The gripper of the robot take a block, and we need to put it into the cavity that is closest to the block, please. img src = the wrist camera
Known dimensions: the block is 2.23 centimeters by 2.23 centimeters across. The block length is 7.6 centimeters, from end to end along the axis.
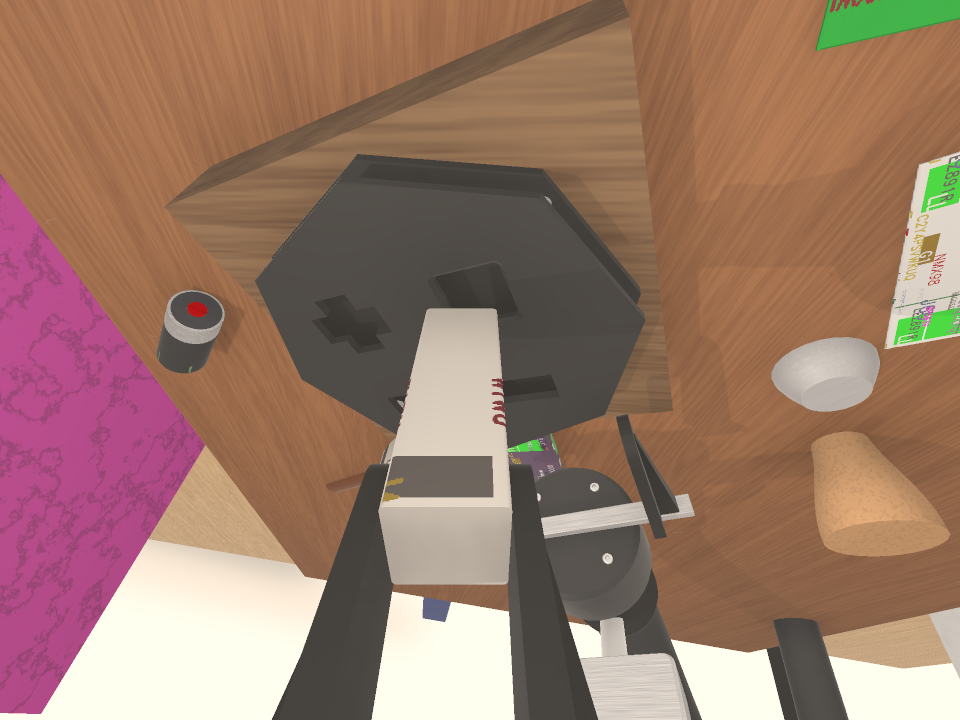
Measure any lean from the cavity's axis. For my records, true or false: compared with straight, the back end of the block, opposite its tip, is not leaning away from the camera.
True
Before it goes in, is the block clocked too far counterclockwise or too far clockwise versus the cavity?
clockwise
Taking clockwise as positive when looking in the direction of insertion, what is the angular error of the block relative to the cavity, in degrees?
20°
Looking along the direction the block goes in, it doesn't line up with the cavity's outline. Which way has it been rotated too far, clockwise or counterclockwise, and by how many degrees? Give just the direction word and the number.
clockwise 20
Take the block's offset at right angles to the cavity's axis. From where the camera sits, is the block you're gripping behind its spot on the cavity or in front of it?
Behind
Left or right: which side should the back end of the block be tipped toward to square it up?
Left
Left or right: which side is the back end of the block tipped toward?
Right
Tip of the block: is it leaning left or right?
Left.
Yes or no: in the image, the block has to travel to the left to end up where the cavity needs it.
No
